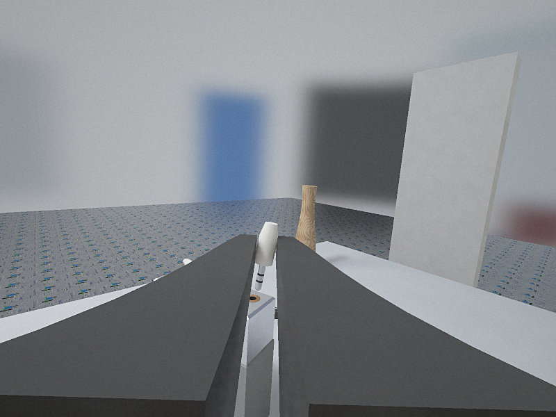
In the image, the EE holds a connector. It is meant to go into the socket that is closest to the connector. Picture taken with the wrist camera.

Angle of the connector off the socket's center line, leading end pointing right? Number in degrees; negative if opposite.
-8.8

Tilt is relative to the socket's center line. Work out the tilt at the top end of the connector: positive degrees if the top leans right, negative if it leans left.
+8.8°

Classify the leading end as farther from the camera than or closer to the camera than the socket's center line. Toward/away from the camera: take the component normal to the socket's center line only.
closer

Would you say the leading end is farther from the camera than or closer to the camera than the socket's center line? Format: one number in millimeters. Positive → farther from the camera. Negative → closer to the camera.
-3.1

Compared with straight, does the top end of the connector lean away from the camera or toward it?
away

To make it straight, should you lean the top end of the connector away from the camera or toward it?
toward

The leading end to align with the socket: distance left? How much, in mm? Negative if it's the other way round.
2.4

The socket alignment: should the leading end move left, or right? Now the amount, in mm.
left, 2.4 mm
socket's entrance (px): (252, 298)
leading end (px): (257, 289)
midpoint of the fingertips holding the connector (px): (266, 246)
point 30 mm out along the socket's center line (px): (255, 242)
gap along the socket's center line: 6.6 mm
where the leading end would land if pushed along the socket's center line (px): (256, 301)
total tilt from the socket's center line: 9.4 degrees
